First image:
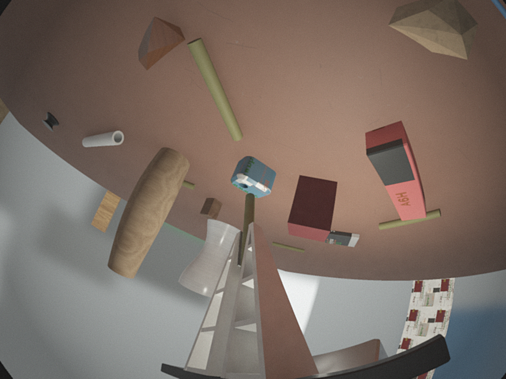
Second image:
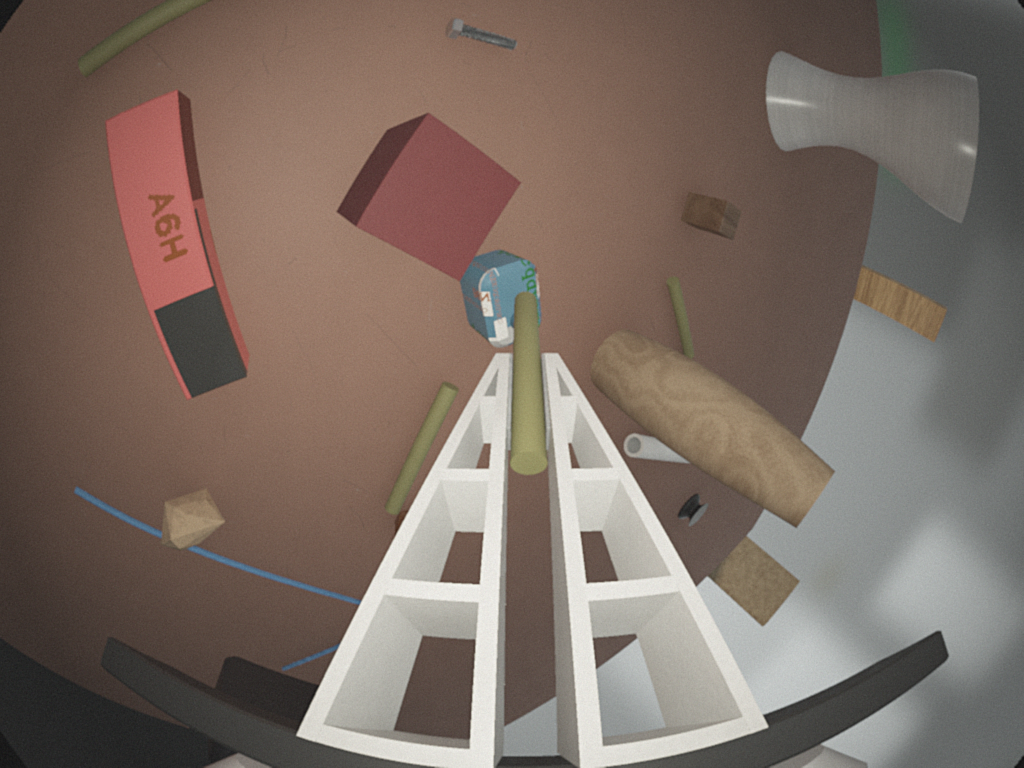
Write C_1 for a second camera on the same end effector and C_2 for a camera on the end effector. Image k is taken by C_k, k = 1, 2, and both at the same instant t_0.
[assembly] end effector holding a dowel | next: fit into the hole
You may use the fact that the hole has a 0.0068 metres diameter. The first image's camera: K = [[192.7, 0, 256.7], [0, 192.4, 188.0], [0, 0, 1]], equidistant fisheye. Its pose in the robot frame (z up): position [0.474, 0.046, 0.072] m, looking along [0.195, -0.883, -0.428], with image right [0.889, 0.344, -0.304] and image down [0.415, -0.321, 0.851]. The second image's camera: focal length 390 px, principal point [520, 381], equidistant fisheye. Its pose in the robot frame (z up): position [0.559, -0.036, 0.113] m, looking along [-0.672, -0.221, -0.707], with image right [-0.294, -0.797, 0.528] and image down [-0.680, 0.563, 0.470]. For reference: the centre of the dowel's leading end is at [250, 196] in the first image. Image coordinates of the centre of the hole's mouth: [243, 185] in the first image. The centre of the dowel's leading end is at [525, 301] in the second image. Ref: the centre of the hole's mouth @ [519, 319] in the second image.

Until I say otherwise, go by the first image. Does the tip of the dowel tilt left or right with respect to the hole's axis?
Left

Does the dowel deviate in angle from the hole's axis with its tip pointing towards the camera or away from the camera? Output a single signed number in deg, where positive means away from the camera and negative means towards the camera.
31

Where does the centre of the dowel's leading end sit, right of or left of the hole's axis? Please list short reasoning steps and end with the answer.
Tip at [250, 196], hole at [243, 185]
Gap along the axis ≈ 4.4 mm
Pushed straight in, it lands at [252, 191]
Its miss has a component of 10.3 px right
Scale that way ≈ 1.44 px/mm
Offset = 10.3 / 1.44 = 7.2 mm
So: Right

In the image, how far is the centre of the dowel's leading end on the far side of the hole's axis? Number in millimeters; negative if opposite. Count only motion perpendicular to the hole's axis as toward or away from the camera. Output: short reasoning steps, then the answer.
The first image: tip at [250, 196], hole at [243, 185]
The second image: tip at [525, 301], hole at [519, 319]
Let g be the gap along the axis, d the offset away from the first image's camera, and s the offset to the right in the first image
s ≈ 7.1 mm
In the first image it looks 5.3 mm out along the axis: 0.91 g + 0.42 d - 0.01 s = 5.3
In the second image it looks -5.7 mm across the axis (down is positive): -0.94 d - 0.33 s = -5.7
Solving: g = 4.3 mm, d = 3.6 mm
So: 3.6
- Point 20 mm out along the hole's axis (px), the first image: [233, 211]
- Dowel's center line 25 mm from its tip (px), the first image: [249, 222]
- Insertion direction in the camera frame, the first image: [0.30, -0.85, 0.43]
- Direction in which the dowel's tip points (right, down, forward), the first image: [0.00, -0.58, 0.81]
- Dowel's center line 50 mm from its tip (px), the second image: [528, 422]
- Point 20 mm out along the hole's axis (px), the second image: [557, 345]
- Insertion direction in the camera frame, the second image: [-0.53, -0.47, 0.71]
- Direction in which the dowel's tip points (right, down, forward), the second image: [0.00, -0.64, 0.77]
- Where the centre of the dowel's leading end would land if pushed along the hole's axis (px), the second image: [517, 296]
